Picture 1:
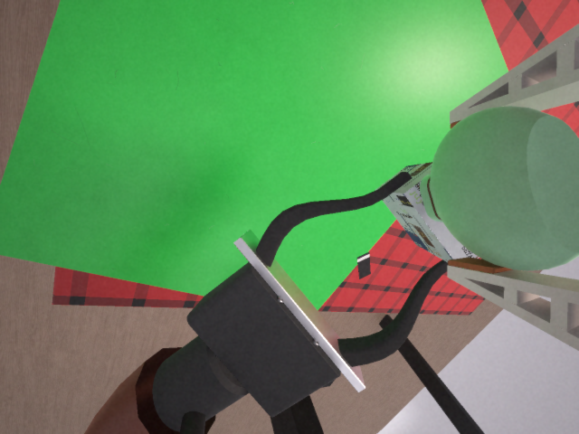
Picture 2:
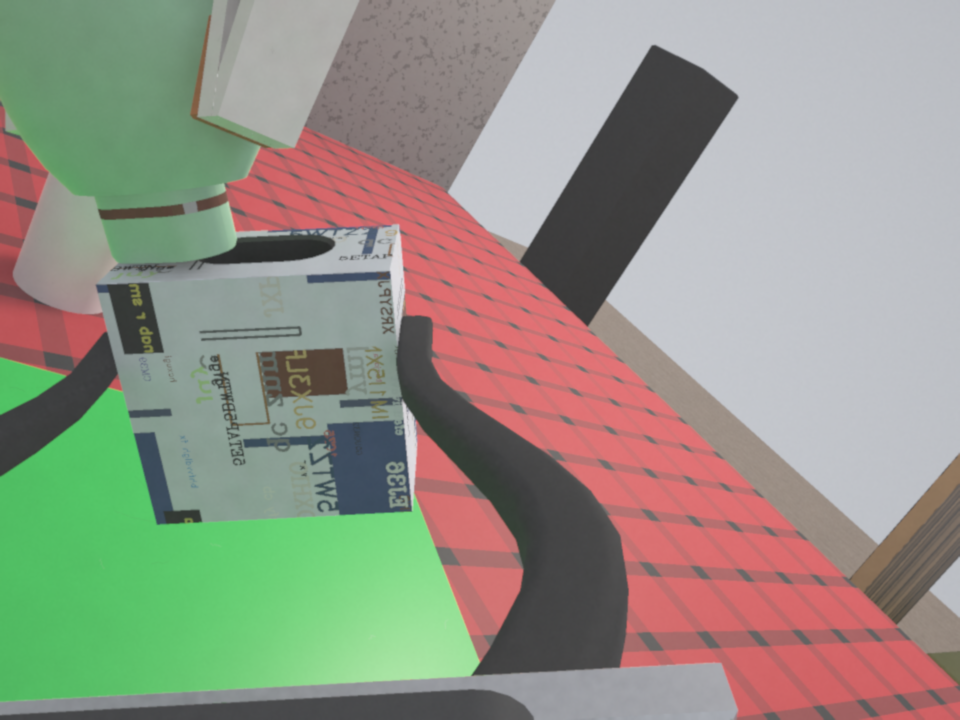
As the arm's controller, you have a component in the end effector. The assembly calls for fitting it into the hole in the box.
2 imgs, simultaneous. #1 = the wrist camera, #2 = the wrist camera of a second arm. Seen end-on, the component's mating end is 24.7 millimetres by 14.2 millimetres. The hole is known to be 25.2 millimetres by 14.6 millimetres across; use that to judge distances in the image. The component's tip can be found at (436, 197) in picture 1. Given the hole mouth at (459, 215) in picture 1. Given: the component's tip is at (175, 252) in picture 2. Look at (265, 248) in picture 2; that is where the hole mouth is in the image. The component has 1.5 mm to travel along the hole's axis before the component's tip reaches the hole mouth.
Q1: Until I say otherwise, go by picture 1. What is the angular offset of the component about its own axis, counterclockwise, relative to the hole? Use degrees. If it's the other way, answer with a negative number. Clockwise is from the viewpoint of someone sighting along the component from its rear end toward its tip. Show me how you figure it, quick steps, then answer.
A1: Across its tip, its midline runs from (429, 175) to (442, 219)
Matched to the hole, that would run from (421, 179) to (450, 215)
So it's rolled about 22° clockwise
So: -22

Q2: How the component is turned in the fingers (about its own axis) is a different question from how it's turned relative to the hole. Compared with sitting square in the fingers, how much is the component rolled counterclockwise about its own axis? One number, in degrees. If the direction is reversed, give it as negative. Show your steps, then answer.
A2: Across its tip, its midline runs from (429, 175) to (442, 219)
Square in the fingers, that would run from (436, 174) to (435, 220)
So it's rolled about 16° counterclockwise
So: +16

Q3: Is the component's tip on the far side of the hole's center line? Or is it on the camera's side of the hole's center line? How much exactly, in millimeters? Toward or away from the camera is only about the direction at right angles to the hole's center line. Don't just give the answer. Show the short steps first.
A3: Picture 1: tip at (436, 197), hole at (459, 215)
Picture 2: tip at (175, 252), hole at (265, 248)
Let g be the gap along the axis, d the offset away from picture 1's camera, and s the offset downward in picture 1
s ≈ -6.9 mm
In picture 1 it looks -11.6 mm out along the axis: 0.54 g + 0.84 d + 0.04 s = -11.6
In picture 2 it looks 1.2 mm out along the axis: 0.95 g + 0.14 d - 0.27 s = 1.2
Solving: g = 1.4 mm, d = -14.4 mm
So: Camera's side, 14.4 mm

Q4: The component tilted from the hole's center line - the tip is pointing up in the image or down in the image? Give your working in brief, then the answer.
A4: Tip at (436, 197)
50 mm back along its center line: (528, 187)
If it were straight, that would be at (525, 207)
The difference has a component of 20.3 px up in the image
At about 3.44 px/mm, that's 20.3 / 3.44 = 5.9 mm
Its rear end leans asin(5.9 / 50) = 7° that way, so its tip points down in the image
So: Down
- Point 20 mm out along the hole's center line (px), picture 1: (488, 221)
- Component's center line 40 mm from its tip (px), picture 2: (114, 21)
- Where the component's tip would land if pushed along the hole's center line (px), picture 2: (177, 260)
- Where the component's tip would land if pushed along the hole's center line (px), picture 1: (434, 197)

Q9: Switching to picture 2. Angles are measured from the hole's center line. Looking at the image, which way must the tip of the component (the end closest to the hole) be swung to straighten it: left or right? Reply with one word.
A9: left
